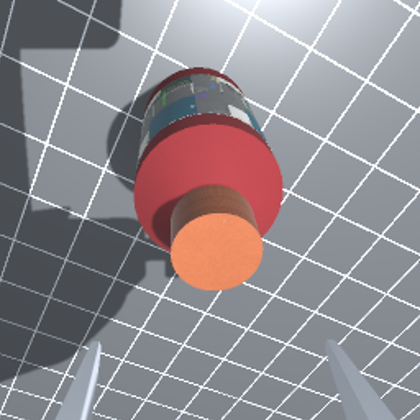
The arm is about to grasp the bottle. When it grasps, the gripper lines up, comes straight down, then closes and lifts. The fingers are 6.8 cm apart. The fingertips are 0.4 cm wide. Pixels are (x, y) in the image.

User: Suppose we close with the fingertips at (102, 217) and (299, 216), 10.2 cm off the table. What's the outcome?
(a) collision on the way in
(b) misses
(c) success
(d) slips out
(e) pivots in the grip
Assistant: c
